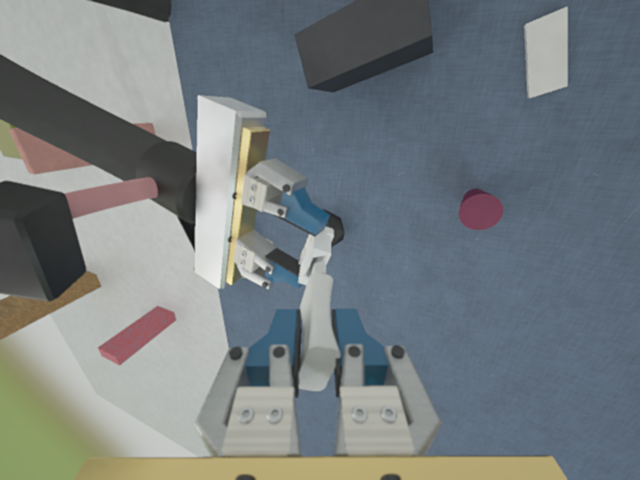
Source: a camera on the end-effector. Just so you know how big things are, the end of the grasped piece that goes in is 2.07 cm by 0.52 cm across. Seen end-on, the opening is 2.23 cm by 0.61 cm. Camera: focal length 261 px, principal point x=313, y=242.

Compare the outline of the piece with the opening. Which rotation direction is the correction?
Clockwise
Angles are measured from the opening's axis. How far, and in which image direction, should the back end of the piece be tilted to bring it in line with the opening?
3° to the left
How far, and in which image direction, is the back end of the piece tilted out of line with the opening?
3° to the right
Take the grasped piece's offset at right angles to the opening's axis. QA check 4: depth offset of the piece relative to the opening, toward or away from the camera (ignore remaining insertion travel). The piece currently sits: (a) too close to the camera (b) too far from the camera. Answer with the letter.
a
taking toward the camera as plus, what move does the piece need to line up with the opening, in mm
-4.7 mm
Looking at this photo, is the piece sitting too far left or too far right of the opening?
It's sitting too far right.
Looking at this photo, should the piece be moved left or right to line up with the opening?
It should be moved left.
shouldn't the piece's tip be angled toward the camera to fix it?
yes
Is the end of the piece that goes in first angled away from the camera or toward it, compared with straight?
away
